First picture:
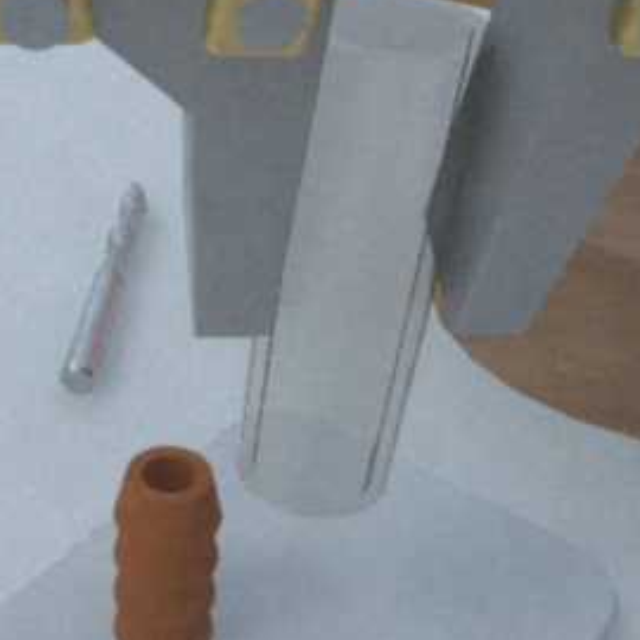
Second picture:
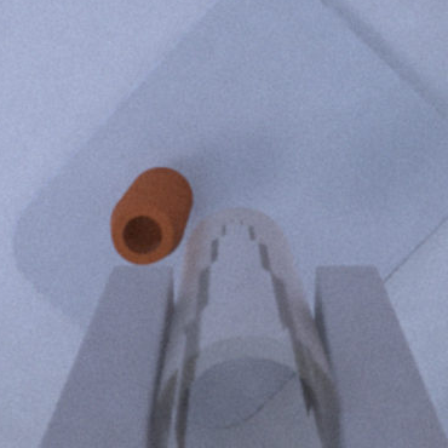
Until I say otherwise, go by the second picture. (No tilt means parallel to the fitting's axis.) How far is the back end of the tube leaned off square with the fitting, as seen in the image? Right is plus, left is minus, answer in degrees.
2°
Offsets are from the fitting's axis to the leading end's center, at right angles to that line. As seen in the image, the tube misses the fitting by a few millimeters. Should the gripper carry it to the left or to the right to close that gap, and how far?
To the left, 15.6 mm
